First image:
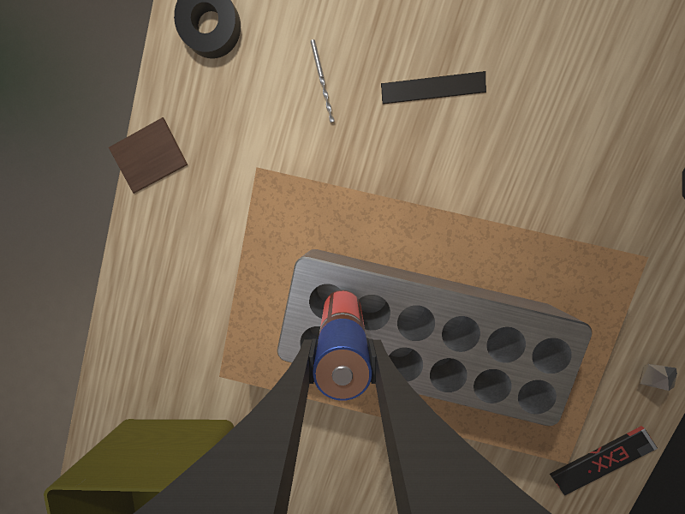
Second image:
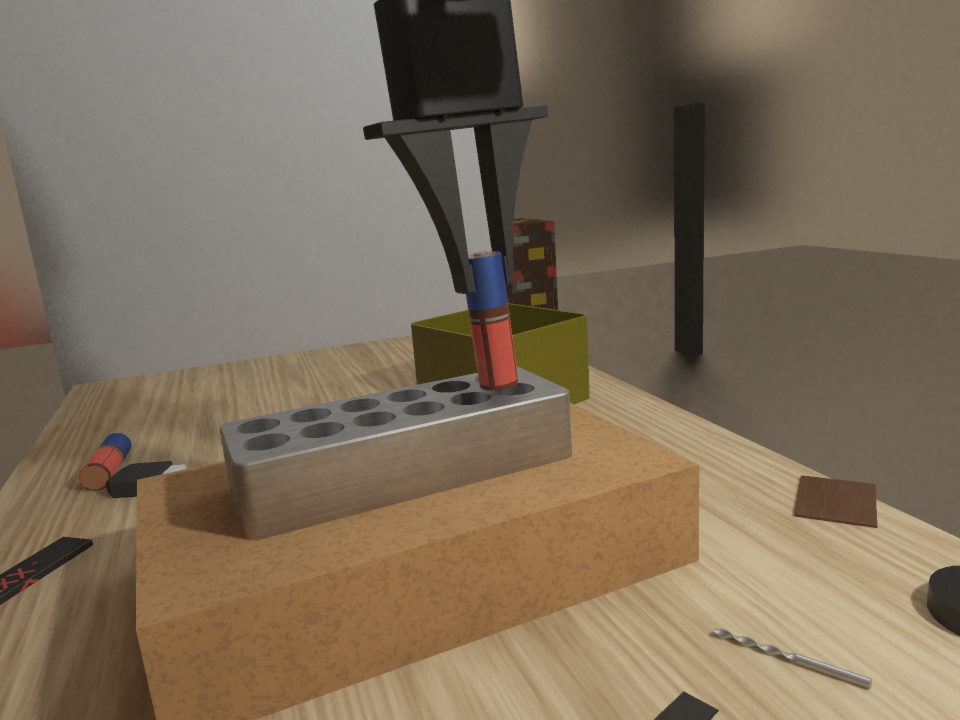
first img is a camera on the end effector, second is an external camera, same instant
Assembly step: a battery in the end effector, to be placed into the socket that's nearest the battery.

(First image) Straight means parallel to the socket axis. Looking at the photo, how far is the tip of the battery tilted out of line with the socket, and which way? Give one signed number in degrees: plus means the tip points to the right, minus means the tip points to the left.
-4.1°

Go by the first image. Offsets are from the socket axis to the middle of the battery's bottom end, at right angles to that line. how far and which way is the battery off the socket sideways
9.1 mm right

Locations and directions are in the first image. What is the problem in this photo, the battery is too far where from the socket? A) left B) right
B
